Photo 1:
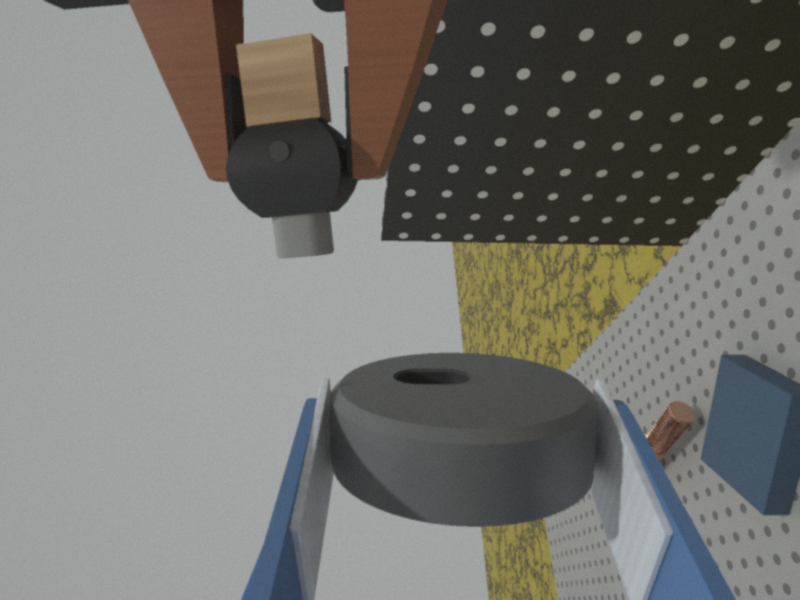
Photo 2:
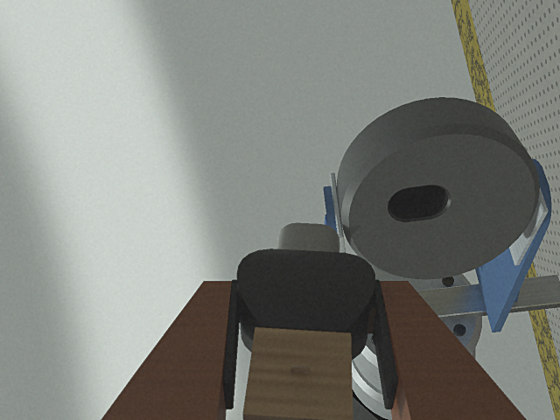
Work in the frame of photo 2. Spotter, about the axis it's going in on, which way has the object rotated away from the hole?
Clockwise
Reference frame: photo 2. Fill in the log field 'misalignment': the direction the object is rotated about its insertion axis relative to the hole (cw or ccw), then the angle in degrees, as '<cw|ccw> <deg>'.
cw 9
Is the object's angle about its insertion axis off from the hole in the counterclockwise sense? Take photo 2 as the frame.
No.
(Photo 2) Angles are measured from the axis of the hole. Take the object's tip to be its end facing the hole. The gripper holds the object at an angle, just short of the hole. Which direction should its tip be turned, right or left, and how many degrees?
Left, 5 degrees
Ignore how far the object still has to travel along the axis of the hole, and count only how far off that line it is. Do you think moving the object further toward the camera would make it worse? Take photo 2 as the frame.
Yes
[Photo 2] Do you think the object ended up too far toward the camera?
Yes
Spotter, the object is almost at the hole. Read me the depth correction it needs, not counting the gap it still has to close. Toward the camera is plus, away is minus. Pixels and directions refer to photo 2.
-17.0 mm
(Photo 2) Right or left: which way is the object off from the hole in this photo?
It's off to the left.
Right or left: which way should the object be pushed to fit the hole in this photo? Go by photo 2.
It should be pushed to the right.
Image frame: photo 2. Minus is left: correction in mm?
27.5 mm
